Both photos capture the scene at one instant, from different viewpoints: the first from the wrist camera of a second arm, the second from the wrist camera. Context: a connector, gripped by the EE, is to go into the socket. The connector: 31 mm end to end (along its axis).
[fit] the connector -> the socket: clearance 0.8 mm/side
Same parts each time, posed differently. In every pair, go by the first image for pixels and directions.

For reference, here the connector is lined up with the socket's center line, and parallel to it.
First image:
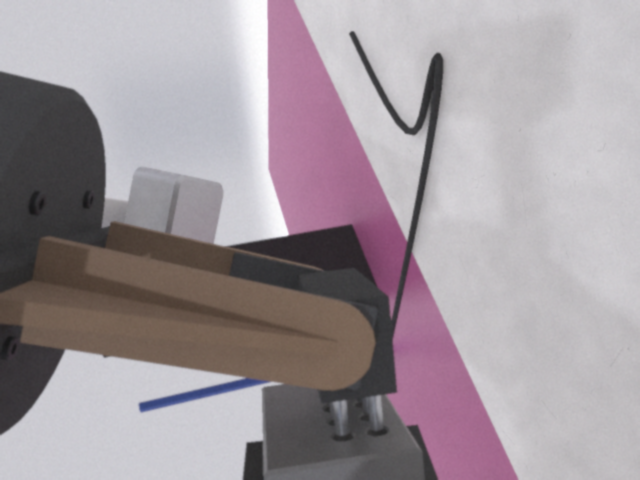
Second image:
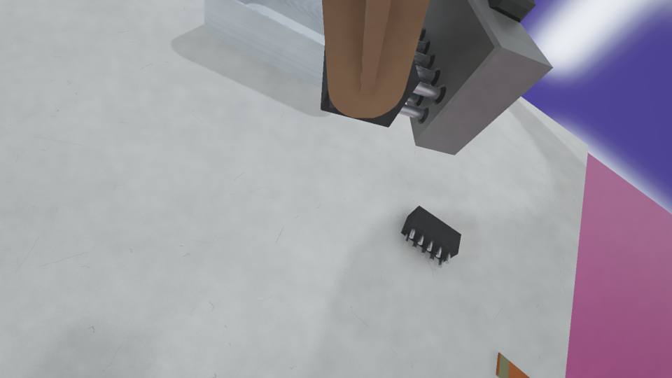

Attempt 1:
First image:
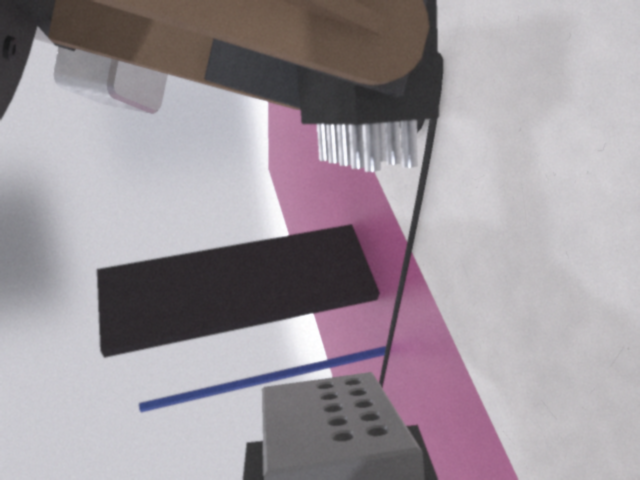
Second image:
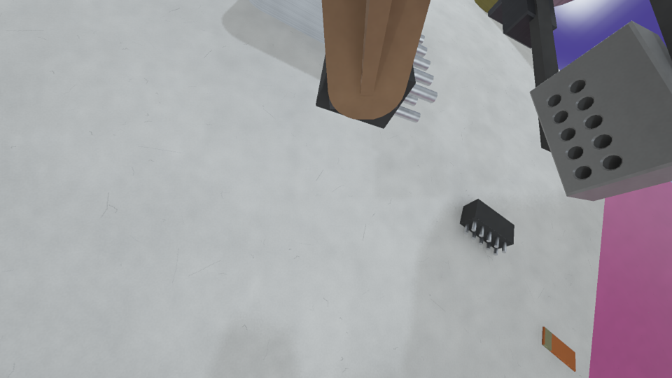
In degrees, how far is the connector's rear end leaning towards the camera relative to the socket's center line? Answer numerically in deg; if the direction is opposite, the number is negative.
7
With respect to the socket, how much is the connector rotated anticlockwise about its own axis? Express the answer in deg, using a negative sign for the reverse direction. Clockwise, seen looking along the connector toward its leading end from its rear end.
9
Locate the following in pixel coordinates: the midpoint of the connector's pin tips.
(363, 162)
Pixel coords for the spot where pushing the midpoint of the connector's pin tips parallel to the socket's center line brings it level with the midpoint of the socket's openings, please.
(386, 418)
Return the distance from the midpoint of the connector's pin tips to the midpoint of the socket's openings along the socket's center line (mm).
61.2

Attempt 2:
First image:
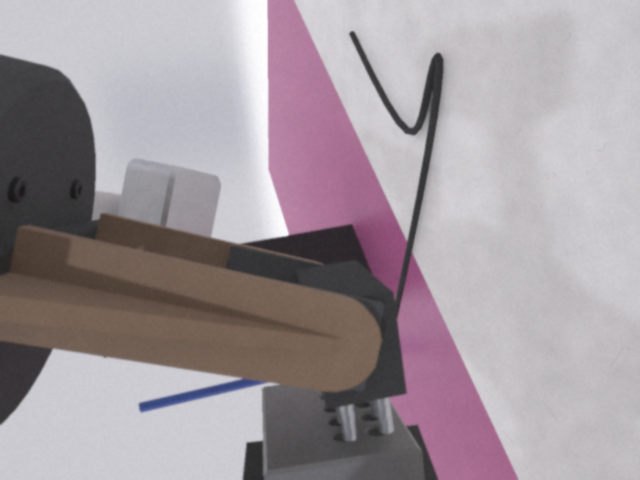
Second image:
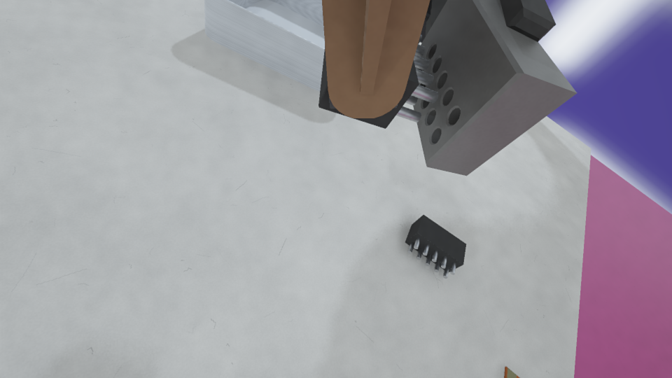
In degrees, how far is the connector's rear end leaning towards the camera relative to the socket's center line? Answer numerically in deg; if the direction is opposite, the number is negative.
2
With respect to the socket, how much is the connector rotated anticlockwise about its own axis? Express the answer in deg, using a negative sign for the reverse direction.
0
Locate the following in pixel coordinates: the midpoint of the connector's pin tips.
(355, 403)
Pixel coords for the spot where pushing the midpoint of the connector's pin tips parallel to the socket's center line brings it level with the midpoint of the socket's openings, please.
(356, 416)
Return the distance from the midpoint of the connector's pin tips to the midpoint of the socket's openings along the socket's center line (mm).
3.4

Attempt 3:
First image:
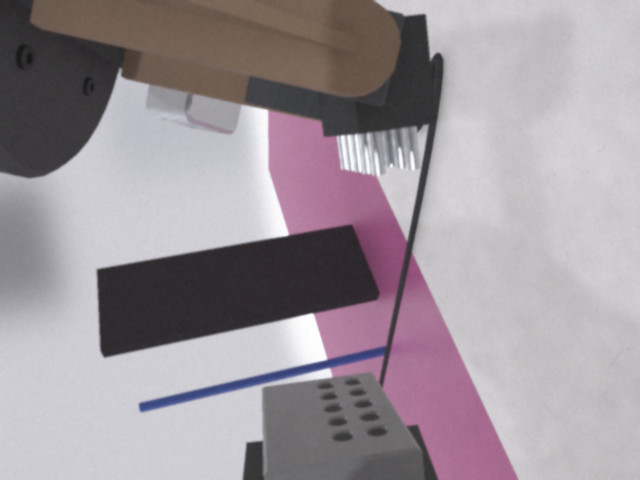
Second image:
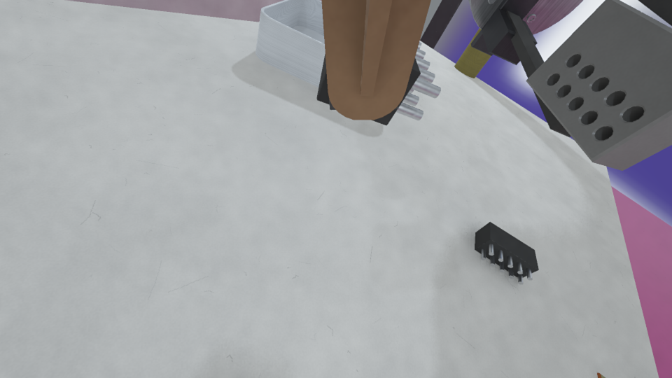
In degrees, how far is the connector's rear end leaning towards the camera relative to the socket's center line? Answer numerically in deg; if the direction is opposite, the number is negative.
5
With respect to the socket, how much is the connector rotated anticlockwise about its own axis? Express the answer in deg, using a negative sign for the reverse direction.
3
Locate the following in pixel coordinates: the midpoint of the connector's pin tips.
(376, 168)
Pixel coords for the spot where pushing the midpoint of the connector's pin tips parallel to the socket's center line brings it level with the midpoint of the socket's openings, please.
(396, 398)
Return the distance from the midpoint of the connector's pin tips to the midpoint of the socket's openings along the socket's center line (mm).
59.8

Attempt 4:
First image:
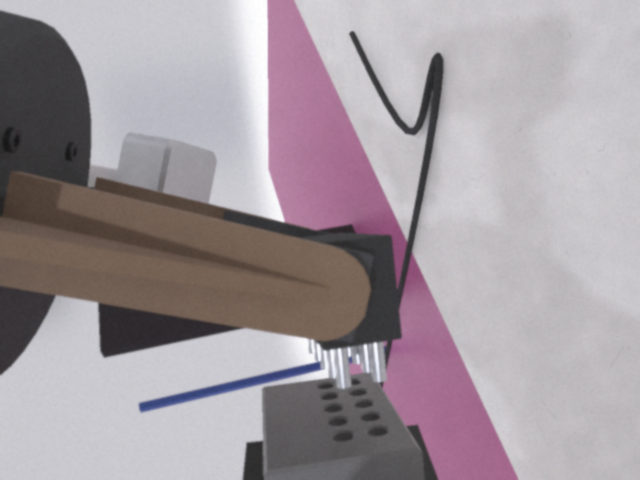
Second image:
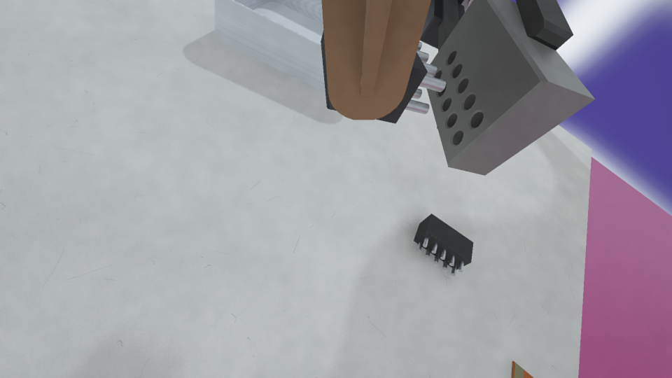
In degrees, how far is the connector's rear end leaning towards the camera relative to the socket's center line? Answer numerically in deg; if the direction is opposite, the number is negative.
-4
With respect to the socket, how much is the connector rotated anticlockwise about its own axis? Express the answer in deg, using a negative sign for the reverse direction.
6
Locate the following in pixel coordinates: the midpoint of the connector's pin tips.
(343, 364)
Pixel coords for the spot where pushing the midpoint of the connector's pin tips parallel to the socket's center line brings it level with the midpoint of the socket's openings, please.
(348, 415)
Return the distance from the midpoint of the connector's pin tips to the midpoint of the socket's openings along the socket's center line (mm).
13.1

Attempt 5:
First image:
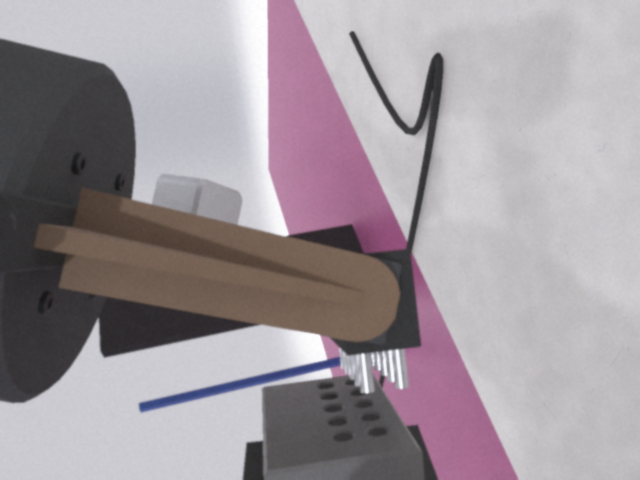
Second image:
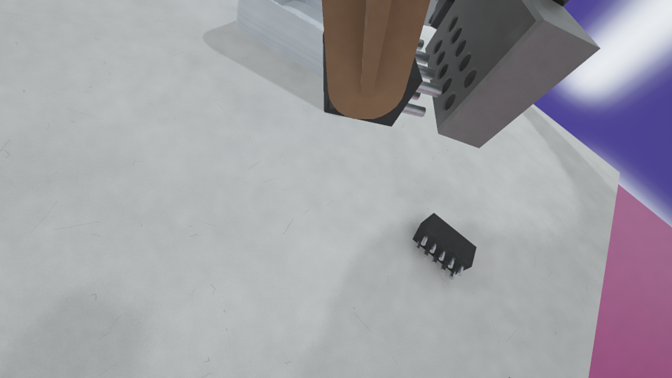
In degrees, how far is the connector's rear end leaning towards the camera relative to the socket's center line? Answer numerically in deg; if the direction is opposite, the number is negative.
-9
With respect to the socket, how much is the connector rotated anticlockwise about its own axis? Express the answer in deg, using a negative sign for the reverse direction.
0
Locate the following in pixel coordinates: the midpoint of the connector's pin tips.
(371, 376)
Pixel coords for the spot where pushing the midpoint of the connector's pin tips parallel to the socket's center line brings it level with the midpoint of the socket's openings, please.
(373, 402)
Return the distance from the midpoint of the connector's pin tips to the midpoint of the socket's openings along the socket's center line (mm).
7.0
